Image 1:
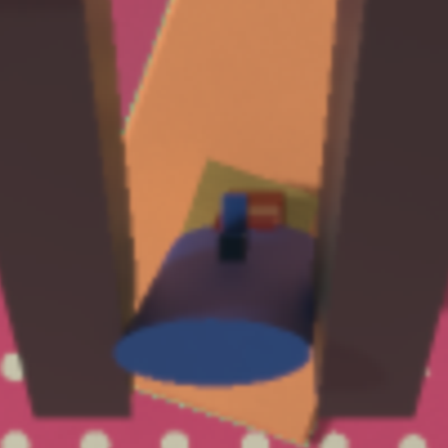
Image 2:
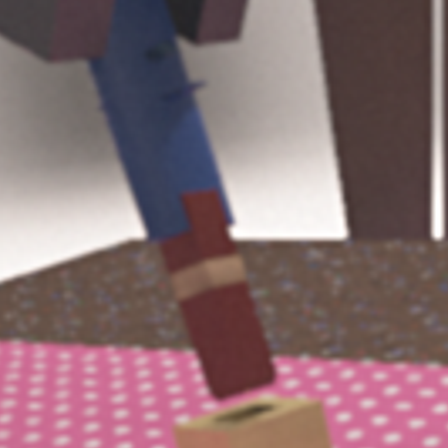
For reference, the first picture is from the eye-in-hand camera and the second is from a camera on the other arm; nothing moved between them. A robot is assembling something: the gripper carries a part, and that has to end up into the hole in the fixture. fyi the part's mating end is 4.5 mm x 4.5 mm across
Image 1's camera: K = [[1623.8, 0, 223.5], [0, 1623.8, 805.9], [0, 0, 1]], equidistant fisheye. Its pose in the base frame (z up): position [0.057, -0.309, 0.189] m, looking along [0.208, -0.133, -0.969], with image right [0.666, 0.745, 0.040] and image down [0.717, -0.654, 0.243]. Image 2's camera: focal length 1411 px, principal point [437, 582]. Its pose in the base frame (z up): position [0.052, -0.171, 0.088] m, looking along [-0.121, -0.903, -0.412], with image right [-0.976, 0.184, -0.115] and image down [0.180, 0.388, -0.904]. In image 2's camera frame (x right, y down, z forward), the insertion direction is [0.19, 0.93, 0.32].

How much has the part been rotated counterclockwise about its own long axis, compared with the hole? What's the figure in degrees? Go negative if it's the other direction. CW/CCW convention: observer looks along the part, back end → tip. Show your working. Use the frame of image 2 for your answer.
Across its tip, its midline runs from [232, 398] to [261, 388]
Matched to the hole, that would run from [237, 396] to [256, 390]
So it's rolled about 20° counterclockwise
Answer: 20

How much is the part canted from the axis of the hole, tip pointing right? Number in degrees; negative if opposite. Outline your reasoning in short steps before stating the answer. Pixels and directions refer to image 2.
Tip at [246, 393]
30 mm back along its center line: [133, 53]
If it were straight, that would be at [159, 36]
The difference has a component of 29.0 px left
At about 12.19 px/mm, that's 29.0 / 12.19 = 2.4 mm
Its back end leans asin(2.4 / 30) = 5° that way, so its tip points right
Answer: 5

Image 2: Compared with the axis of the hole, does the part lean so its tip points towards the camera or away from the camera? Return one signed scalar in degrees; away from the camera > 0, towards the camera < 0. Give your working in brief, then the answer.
If it were straight, the part would be seen about 81° from end-on
It's seen about 90° from end-on
Its back end leans 90 - 81 = 9° away from the camera, so its tip points towards the camera
Answer: -9
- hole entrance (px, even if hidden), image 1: [244, 233]
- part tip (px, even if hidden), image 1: [257, 215]
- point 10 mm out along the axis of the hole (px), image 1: [246, 234]
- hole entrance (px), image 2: [245, 413]
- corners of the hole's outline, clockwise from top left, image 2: [207, 419], [254, 404], [284, 406], [236, 422]
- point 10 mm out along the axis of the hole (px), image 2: [218, 302]
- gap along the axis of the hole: 2.0 mm
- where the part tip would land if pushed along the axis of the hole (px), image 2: [252, 415]
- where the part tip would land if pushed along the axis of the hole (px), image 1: [256, 215]

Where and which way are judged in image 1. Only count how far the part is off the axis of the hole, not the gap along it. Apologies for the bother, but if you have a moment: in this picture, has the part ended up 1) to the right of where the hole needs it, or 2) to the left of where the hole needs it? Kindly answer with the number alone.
1

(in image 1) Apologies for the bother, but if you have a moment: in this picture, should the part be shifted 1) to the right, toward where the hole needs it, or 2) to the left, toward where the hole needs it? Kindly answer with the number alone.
2
